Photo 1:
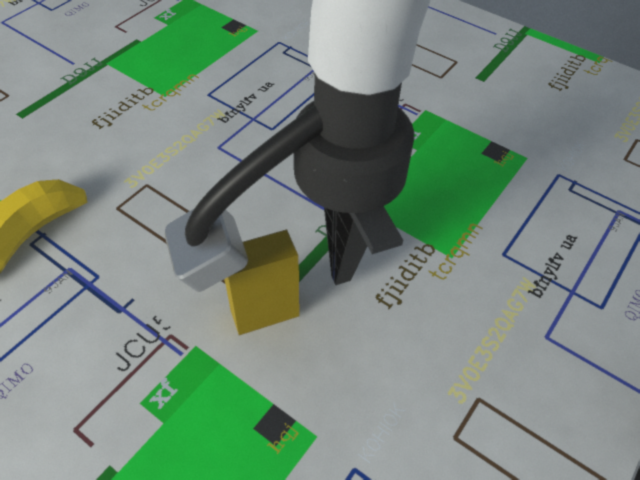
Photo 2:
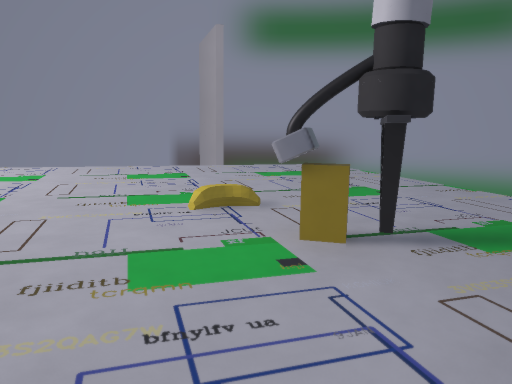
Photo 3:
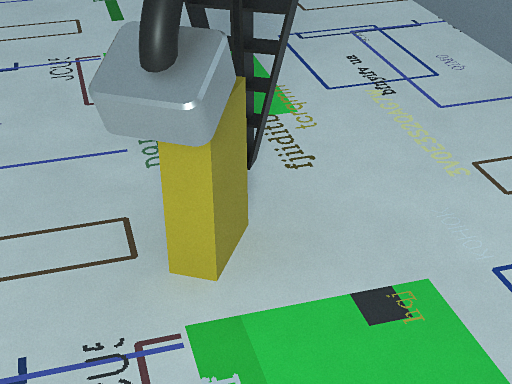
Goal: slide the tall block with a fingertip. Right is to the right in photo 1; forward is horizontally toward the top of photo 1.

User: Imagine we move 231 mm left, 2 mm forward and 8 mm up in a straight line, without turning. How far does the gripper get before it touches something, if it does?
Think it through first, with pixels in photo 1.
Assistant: Path of the gripper's tip: [341, 278] to [30, 267]
Height above the table: 12 mm to 20 mm
After 33 mm, a finger hits the tall block at [286, 229].
Answer: About 33 mm
